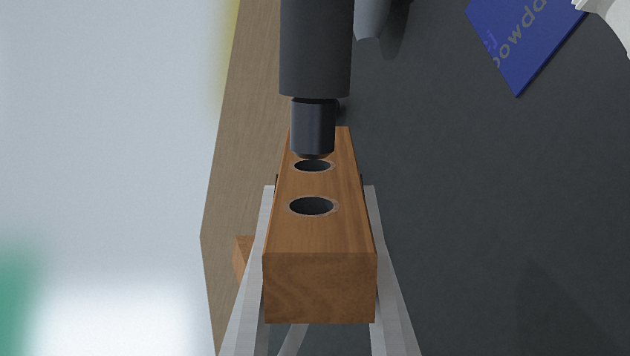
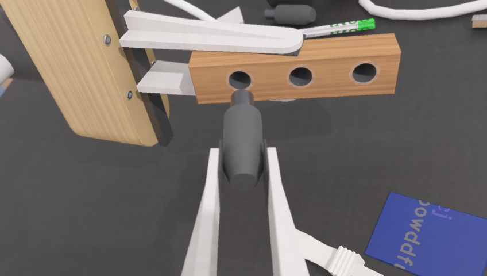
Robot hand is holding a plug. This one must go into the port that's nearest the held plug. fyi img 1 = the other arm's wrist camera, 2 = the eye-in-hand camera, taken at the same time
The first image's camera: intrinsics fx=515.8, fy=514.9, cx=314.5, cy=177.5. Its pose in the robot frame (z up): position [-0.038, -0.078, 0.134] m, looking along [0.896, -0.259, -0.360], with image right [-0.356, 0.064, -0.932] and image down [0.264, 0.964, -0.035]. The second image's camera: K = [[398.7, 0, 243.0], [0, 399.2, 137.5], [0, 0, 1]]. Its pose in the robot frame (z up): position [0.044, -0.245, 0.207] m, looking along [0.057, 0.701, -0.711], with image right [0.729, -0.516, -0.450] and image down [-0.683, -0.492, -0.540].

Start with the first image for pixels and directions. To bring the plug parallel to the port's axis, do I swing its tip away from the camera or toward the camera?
away
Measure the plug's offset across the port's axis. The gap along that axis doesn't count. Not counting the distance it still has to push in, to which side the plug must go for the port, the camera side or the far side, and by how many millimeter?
To the camera side, 2.0 mm.
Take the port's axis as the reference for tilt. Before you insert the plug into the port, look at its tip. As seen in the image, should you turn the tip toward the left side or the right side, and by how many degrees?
The right side, 2 degrees
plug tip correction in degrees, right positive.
2
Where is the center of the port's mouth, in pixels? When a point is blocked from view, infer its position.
(311, 205)
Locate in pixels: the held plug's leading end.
(311, 155)
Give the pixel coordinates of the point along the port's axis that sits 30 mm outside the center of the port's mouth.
(310, 75)
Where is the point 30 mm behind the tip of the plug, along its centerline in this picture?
(316, 17)
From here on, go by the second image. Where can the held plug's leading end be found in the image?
(242, 96)
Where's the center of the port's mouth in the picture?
(239, 80)
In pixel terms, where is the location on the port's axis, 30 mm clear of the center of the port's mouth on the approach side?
(234, 124)
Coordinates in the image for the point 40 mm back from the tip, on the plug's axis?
(243, 166)
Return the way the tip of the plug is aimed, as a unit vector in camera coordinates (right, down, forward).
[-0.01, -0.72, 0.70]
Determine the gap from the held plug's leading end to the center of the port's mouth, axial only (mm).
11.6 mm
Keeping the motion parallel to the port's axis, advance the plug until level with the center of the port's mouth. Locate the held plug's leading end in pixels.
(244, 80)
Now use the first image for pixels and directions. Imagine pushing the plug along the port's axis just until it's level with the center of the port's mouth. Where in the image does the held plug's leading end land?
(312, 202)
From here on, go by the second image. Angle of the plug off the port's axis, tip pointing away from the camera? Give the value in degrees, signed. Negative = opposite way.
-1
